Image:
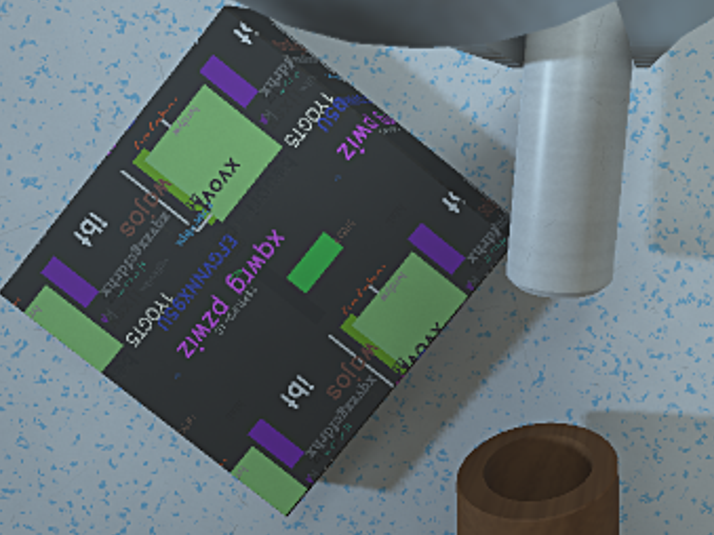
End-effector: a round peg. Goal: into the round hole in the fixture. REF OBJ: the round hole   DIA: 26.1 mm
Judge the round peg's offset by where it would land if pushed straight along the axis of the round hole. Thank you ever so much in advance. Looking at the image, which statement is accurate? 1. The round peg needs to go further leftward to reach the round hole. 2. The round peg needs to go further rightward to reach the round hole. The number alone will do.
1
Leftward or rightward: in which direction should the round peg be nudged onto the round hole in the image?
Leftward
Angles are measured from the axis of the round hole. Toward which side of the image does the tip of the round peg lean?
Left
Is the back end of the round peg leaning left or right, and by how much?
Right, 5°
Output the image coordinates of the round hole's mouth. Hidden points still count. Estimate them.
(539, 465)
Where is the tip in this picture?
(559, 282)
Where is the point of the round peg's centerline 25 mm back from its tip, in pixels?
(568, 178)
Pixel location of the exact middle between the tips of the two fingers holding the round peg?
(581, 50)
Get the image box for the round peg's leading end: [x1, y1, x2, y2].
[514, 268, 603, 298]
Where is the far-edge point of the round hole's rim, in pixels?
(539, 434)
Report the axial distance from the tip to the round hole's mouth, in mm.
45
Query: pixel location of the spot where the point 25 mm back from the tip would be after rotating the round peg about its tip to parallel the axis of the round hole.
(558, 177)
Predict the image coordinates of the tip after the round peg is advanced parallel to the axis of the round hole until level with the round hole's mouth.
(561, 465)
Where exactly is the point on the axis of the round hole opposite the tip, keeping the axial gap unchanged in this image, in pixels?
(537, 282)
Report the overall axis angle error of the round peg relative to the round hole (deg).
5
